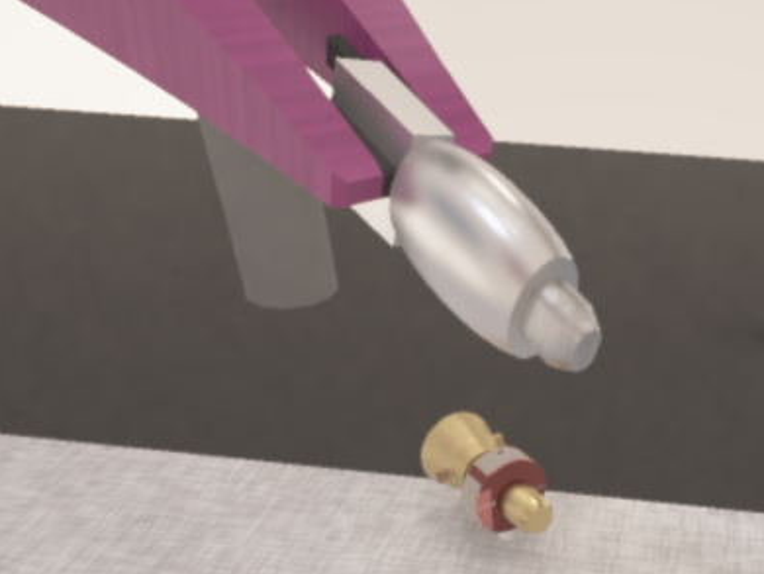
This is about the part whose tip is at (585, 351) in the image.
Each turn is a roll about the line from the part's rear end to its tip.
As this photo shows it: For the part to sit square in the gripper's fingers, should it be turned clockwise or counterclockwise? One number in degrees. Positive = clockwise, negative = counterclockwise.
-10
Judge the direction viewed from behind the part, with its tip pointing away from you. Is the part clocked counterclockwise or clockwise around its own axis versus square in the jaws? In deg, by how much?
Counterclockwise, 10°
